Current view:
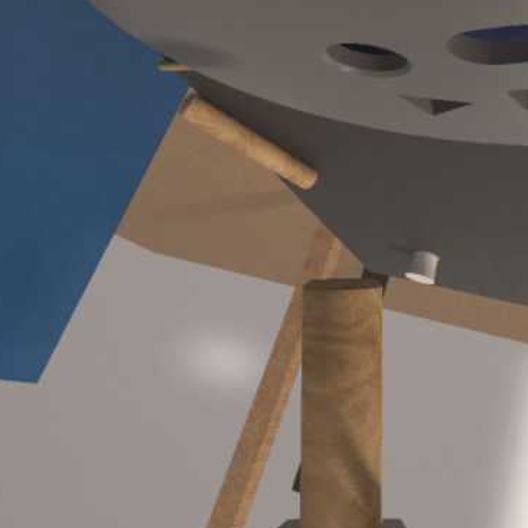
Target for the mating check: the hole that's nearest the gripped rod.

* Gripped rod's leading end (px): (342, 280)
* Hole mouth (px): (366, 62)
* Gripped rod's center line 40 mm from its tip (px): (341, 510)
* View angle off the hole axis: 71°
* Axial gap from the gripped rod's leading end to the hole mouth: 40.2 mm
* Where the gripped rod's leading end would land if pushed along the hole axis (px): (365, 53)
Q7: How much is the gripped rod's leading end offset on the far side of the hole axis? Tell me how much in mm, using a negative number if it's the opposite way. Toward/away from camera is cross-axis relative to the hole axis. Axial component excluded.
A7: -4.4
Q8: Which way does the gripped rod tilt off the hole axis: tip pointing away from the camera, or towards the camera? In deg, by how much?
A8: Away, 3°
